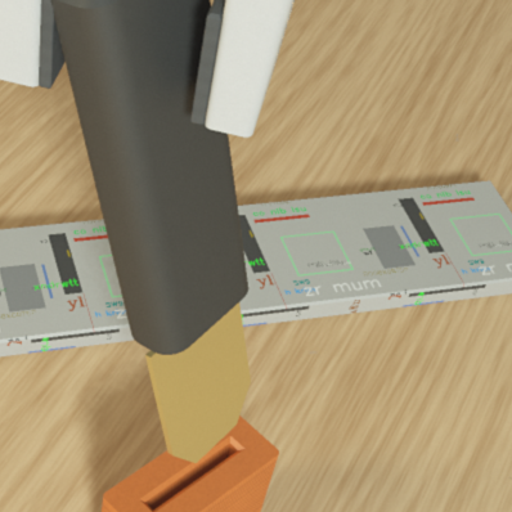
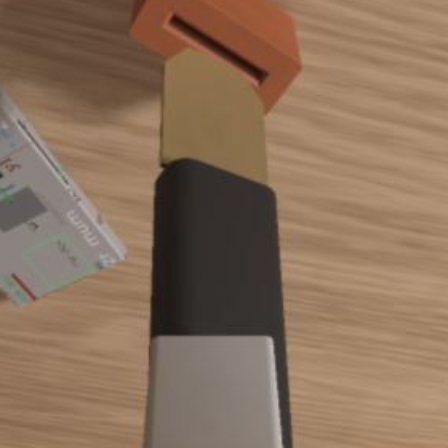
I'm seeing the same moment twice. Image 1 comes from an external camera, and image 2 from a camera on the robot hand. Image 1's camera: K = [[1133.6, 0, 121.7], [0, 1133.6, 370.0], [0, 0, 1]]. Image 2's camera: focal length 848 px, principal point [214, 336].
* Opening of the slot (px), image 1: [193, 473]
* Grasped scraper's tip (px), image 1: [215, 443]
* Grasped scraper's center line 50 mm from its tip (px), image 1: [179, 250]
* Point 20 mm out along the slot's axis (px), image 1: [207, 412]
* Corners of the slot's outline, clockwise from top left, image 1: [145, 499], [230, 440], [239, 448], [154, 508]
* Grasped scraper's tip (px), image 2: [213, 59]
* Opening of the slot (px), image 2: [216, 50]
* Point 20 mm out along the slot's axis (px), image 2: [217, 93]
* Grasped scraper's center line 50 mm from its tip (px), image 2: [216, 250]
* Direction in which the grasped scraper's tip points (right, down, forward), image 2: [-0.01, -0.85, 0.53]
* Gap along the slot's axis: 11 mm
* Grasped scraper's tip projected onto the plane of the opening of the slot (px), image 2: [213, 37]
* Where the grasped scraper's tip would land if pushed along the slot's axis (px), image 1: [207, 474]

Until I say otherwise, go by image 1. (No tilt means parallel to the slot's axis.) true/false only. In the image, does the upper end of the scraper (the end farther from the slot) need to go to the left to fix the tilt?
false

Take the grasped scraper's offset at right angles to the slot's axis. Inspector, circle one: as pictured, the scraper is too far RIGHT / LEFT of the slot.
Right

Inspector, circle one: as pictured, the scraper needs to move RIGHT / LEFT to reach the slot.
Left

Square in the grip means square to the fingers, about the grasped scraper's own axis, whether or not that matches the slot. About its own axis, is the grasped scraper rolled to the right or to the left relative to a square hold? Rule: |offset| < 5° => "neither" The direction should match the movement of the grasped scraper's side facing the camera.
Left

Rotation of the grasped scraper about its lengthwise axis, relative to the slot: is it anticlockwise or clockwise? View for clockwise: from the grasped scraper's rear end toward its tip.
Anticlockwise

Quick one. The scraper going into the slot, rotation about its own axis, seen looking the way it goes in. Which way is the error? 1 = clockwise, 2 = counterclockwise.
2
